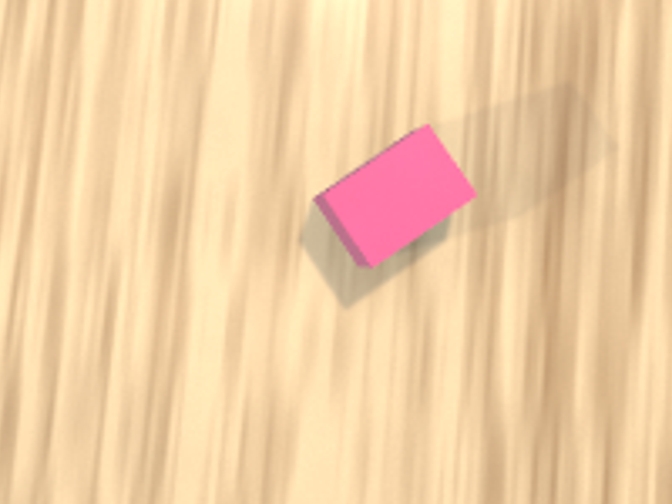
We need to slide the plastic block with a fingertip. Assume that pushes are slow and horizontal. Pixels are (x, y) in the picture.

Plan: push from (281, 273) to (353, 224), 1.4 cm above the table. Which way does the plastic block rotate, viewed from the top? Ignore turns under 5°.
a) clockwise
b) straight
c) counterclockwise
b
